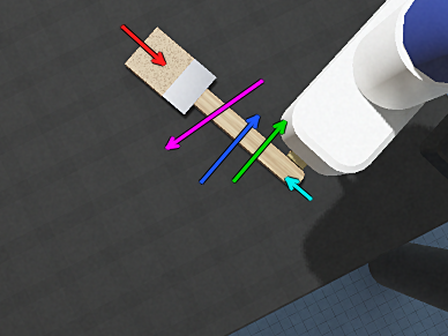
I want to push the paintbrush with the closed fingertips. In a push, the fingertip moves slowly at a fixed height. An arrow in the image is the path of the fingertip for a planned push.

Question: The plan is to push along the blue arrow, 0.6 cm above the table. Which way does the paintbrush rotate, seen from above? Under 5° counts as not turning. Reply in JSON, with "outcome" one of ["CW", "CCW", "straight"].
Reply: {"outcome": "CCW"}
